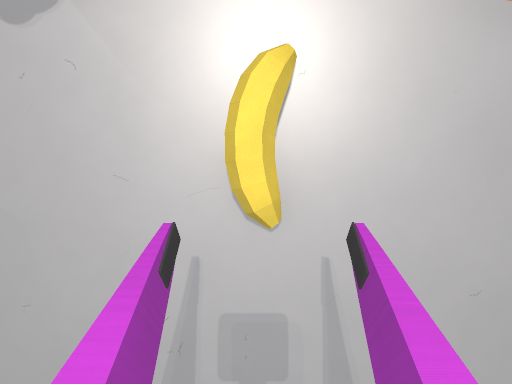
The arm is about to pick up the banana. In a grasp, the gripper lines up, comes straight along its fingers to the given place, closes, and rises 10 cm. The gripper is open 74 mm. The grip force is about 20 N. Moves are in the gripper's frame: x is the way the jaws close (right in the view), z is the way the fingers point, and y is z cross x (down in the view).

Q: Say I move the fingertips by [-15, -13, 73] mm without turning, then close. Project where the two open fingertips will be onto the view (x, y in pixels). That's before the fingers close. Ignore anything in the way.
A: [174, 119] and [299, 118]

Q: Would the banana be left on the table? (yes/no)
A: no

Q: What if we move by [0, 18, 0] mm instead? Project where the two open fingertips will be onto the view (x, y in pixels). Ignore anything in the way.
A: [186, 254] and [340, 254]

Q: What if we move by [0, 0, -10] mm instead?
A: [172, 250] and [354, 251]

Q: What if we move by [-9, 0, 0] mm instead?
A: [158, 230] and [328, 230]

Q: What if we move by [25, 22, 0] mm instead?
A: [238, 258] and [391, 259]
